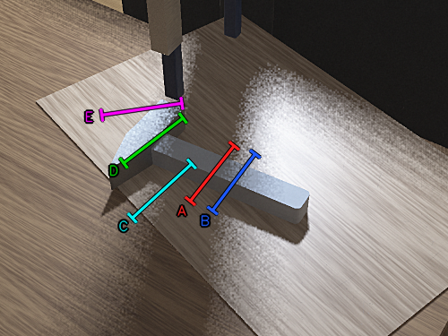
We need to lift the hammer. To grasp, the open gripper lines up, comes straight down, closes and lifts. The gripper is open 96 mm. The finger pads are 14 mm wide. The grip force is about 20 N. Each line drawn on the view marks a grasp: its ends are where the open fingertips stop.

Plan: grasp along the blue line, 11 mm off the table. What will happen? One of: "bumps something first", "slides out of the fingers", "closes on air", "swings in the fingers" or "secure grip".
swings in the fingers
